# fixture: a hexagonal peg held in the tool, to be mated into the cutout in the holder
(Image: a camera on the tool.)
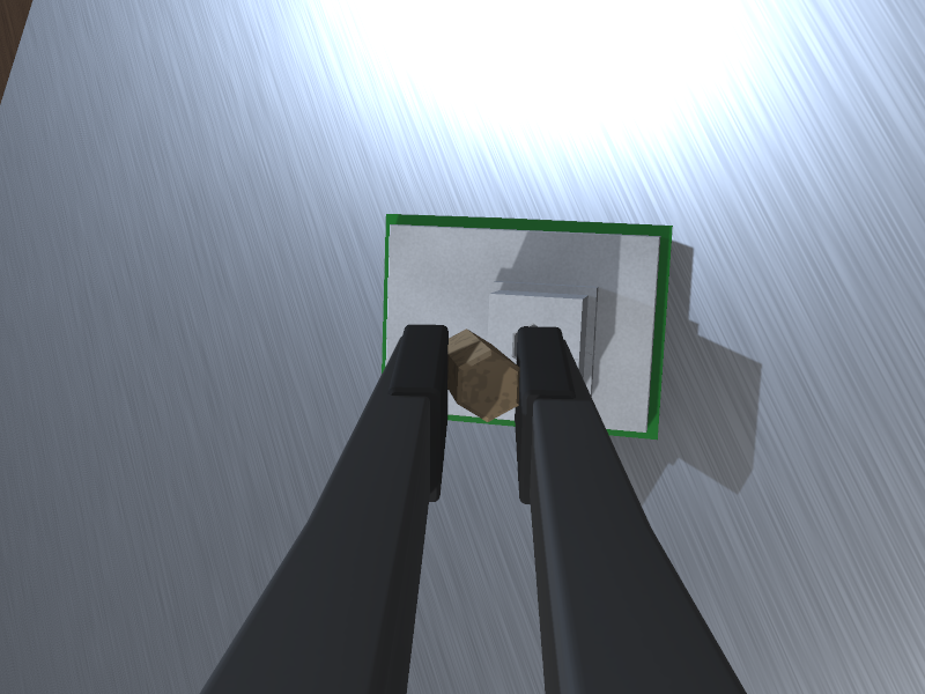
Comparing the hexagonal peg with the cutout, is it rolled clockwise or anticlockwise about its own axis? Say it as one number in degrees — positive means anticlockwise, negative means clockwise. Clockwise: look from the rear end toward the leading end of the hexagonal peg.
0

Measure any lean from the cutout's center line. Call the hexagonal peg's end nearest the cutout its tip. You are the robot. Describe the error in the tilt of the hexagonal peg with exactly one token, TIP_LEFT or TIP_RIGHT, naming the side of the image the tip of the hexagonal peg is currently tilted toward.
TIP_LEFT

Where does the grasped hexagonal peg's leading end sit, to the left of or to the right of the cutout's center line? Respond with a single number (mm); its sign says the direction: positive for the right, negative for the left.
0.2

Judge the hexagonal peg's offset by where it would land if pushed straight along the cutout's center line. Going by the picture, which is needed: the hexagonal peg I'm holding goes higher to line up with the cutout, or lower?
lower

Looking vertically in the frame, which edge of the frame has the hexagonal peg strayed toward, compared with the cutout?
The top edge
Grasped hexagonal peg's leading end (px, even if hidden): (464, 358)
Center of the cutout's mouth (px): (532, 346)
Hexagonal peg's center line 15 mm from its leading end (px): (476, 371)
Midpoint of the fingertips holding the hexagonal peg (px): (482, 375)
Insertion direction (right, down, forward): [0.24, -0.13, 0.96]
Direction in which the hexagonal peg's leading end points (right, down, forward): [-0.12, -0.12, 0.99]
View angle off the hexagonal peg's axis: 10°
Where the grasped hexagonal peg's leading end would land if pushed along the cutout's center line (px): (534, 317)
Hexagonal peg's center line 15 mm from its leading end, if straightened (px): (441, 372)
